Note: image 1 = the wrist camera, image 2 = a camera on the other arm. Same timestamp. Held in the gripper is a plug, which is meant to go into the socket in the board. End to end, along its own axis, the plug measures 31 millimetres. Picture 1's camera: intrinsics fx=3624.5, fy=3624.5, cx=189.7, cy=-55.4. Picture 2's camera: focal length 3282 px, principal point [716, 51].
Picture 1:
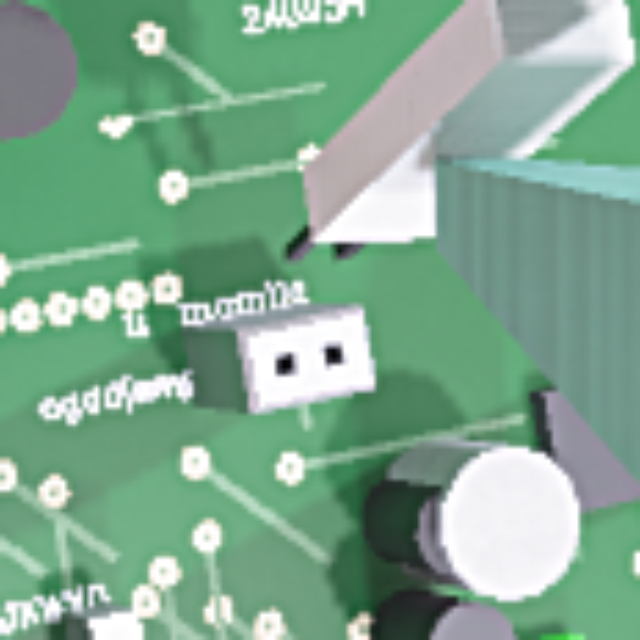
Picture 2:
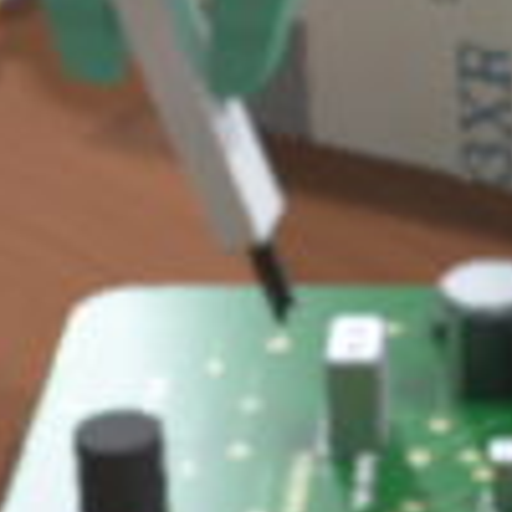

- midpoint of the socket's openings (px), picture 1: [310, 359]
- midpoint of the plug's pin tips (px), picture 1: [315, 253]
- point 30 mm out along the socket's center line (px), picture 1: [586, 385]
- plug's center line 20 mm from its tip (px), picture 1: [466, 110]
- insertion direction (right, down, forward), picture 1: [-0.34, 0.07, 0.94]
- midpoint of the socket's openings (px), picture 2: [355, 338]
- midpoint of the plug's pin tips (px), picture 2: [287, 315]
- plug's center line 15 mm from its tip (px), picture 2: [214, 141]
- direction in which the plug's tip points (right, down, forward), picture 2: [0.32, 0.88, 0.34]
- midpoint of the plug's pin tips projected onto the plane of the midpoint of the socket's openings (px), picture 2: [288, 336]
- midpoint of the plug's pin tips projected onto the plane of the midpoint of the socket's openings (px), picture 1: [302, 253]
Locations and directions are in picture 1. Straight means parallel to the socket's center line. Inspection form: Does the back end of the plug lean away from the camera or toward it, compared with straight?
The back end leans 3.1° toward the camera.
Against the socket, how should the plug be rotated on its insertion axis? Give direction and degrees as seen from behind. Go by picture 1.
Anticlockwise 8.3°
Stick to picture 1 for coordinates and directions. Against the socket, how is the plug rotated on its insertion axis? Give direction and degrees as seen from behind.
Clockwise 8.3°
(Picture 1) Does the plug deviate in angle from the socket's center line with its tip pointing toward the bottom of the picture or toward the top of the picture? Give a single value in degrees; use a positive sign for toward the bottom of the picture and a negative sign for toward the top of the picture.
18.2
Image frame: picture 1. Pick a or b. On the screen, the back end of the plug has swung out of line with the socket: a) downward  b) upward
b
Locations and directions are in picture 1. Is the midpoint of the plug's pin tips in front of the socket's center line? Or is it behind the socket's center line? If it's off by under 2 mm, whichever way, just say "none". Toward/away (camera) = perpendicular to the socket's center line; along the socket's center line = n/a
none
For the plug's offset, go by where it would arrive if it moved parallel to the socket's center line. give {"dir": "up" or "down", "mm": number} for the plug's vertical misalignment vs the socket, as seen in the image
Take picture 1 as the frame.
{"dir": "up", "mm": 5.1}
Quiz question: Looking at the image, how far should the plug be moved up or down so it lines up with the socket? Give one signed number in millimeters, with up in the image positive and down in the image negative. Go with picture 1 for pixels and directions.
-5.1 mm
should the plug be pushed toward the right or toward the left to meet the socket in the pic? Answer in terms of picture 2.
toward the right
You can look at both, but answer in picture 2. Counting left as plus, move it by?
-5.0 mm
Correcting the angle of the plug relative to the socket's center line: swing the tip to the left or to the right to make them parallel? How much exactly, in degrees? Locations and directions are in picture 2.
18.2° left
